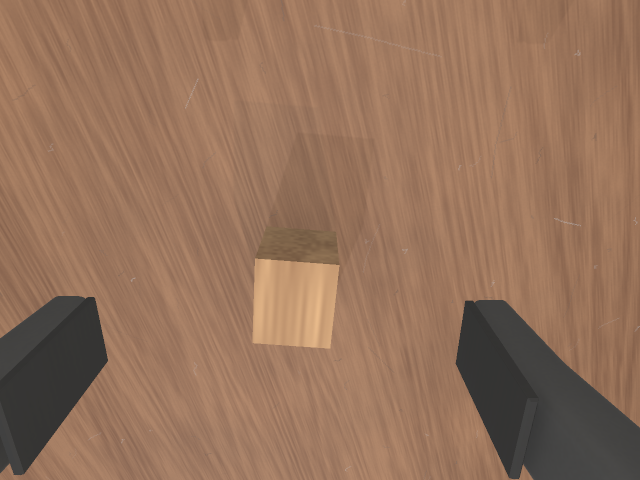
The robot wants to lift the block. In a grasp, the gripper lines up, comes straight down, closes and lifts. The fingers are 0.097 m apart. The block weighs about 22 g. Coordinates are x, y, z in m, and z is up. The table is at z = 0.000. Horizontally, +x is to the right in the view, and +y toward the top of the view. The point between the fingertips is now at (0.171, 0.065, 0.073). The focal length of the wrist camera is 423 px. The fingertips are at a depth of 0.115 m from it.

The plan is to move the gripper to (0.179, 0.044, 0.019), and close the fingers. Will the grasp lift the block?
Yes

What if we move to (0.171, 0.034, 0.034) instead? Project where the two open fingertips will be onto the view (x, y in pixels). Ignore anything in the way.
(166, 340) and (418, 342)

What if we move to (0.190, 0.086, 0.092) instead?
(132, 295) and (589, 299)

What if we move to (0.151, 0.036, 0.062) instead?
(71, 386) and (374, 388)

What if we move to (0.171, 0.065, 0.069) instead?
(109, 321) and (455, 324)

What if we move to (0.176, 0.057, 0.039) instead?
(166, 293) and (441, 295)

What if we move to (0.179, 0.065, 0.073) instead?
(132, 329) and (489, 332)

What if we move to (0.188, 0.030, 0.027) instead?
(214, 338) and (454, 340)
